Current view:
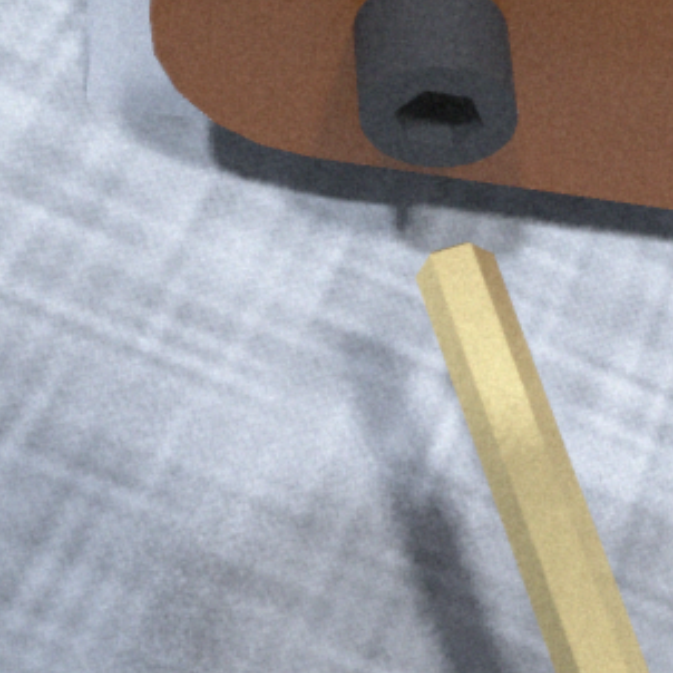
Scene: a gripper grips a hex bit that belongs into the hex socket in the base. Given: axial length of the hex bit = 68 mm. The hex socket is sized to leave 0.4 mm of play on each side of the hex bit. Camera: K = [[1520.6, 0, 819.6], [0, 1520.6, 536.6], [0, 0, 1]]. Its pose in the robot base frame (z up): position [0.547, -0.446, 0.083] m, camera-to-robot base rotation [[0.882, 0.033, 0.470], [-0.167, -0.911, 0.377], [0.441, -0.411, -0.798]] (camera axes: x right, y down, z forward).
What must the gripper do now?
Swing the hex bit's rear end 13.1° left and 4.8° to the near side, pivoting on its tip. Turn it 22.5° clockwise, as seen from its rear end. Then slide it straight in.
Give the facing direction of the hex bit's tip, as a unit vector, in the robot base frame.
[-0.24, 0.97, 0.01]
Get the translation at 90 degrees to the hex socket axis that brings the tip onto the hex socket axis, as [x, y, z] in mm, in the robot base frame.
[0.0, 0.0, -0.2]
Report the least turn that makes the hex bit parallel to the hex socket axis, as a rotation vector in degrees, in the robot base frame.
[-1, 0, -14]
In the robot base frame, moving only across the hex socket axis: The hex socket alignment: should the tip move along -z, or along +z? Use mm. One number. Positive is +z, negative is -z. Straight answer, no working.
-0.2
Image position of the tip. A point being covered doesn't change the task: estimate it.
[453, 261]
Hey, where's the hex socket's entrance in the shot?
[439, 119]
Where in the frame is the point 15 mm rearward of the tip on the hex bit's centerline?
[538, 495]
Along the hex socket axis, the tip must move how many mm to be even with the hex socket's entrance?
10.2 mm
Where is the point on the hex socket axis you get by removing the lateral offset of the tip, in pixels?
[452, 263]
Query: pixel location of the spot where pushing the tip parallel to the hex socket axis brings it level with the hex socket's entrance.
[440, 117]
